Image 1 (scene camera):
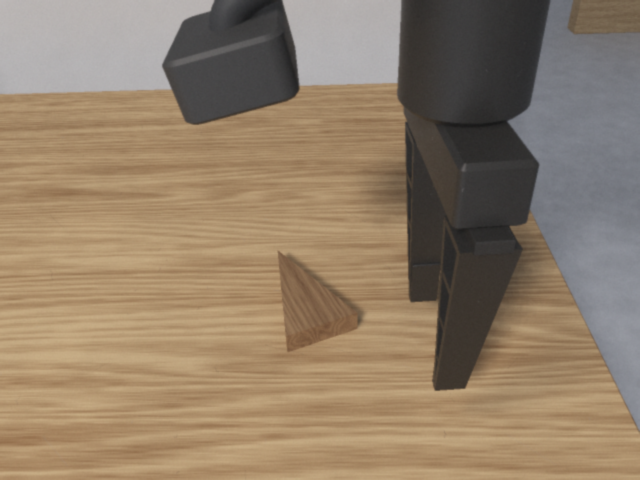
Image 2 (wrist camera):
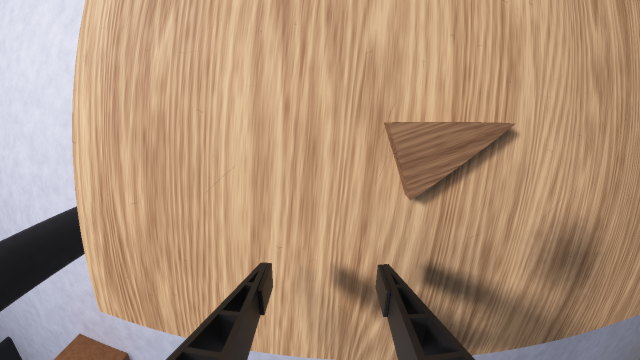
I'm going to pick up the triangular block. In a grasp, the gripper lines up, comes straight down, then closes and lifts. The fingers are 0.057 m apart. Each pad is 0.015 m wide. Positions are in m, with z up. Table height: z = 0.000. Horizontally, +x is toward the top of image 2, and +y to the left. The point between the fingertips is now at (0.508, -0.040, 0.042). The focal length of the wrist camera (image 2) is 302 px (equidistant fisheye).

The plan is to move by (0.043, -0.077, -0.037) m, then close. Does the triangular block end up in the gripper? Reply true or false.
false

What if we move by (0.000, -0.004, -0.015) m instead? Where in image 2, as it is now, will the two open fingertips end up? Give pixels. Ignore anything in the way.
(282, 262) and (378, 263)

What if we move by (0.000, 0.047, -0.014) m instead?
(202, 259) and (292, 264)

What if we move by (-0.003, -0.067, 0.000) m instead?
(394, 279) and (483, 273)

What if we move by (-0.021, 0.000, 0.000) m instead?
(275, 304) and (373, 305)

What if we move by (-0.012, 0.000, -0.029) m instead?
(281, 269) and (368, 270)
